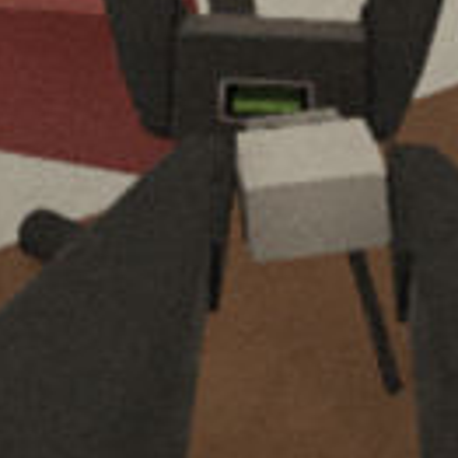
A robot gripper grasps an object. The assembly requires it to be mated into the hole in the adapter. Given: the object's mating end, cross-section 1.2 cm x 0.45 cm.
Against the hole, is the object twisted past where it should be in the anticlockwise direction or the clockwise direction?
anticlockwise

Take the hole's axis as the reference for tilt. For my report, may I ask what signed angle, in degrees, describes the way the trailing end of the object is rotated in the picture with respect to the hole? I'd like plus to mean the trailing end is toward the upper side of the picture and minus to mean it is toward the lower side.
-2°

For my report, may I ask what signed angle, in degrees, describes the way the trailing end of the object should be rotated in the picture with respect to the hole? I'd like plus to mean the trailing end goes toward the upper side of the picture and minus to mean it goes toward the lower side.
+2°

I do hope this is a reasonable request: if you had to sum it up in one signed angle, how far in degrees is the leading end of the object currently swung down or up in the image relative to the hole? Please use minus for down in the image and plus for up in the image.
+2°

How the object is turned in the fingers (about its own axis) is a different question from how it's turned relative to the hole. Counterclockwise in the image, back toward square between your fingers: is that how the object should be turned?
No

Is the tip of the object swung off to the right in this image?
No.

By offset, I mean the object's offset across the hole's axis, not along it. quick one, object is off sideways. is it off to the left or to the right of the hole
to the right

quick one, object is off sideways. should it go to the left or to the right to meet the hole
to the left
